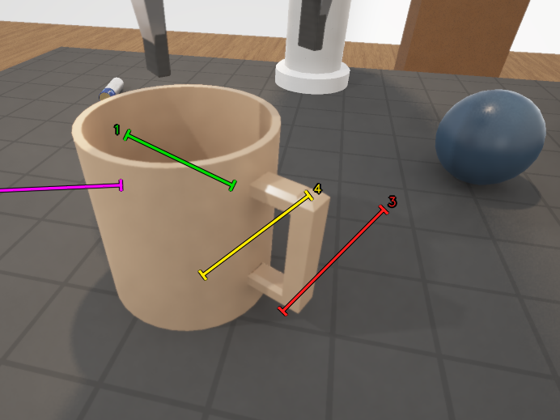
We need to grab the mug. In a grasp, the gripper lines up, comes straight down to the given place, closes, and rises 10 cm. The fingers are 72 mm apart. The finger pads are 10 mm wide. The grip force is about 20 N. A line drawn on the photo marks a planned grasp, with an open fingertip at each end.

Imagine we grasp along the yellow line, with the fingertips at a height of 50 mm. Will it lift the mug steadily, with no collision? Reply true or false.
true
